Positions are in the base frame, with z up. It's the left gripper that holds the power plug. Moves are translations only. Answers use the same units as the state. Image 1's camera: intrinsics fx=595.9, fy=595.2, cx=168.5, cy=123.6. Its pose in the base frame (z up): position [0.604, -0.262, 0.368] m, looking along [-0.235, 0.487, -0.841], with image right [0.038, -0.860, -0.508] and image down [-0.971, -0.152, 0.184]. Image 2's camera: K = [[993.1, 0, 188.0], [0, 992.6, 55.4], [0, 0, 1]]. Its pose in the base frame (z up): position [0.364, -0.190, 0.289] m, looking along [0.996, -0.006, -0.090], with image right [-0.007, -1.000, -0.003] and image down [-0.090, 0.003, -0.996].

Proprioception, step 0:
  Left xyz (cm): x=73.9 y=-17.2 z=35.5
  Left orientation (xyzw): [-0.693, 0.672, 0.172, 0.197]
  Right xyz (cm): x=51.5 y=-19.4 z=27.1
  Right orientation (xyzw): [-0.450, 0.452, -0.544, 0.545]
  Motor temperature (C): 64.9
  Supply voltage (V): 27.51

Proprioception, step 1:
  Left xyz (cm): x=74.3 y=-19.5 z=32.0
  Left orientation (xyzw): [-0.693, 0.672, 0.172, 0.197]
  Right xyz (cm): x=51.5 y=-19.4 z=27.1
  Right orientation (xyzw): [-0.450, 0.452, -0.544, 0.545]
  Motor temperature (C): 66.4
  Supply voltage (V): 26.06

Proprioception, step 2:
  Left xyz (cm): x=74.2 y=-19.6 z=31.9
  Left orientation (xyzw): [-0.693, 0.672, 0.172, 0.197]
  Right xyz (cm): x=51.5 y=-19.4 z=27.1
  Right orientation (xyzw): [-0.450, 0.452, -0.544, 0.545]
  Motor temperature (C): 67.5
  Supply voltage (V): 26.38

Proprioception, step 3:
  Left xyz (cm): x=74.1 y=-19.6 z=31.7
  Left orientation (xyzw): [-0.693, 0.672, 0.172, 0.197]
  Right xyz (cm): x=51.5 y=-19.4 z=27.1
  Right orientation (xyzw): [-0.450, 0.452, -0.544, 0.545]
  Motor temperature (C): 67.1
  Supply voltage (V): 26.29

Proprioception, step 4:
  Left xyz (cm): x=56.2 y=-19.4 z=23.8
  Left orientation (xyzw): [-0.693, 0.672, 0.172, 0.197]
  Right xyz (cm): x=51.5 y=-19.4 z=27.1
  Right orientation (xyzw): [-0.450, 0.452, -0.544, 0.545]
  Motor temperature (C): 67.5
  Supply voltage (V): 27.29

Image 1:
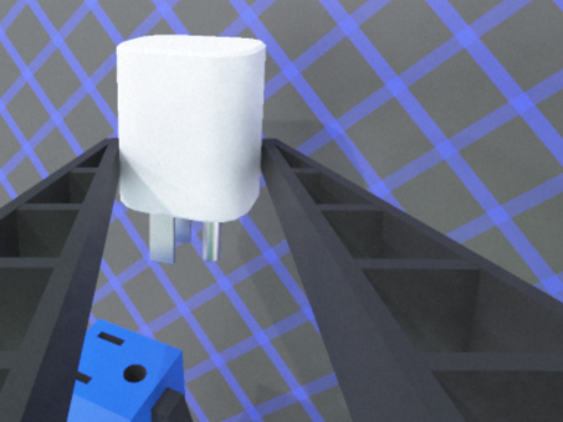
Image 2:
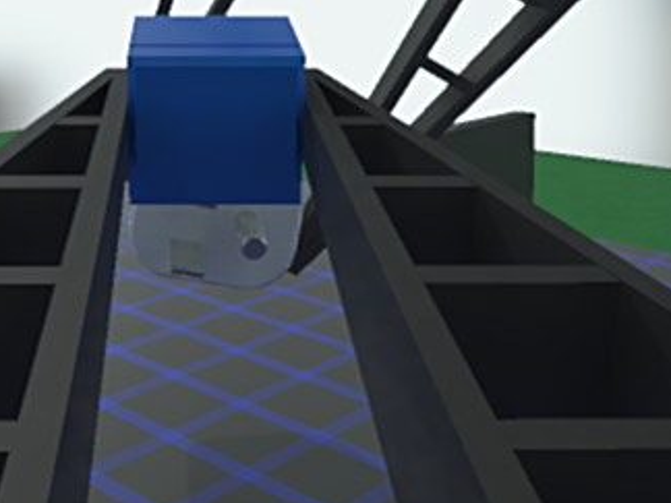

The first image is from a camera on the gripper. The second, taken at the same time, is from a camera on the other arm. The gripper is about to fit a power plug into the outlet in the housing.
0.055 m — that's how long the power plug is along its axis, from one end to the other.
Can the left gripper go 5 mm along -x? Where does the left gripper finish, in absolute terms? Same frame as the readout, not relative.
x=55.7 y=-19.4 z=23.8
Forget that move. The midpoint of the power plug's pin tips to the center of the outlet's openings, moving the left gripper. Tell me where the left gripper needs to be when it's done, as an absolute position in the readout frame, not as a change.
x=54.7 y=-19.2 z=26.8
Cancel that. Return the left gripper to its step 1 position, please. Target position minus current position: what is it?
x=18.1 y=-0.1 z=8.2
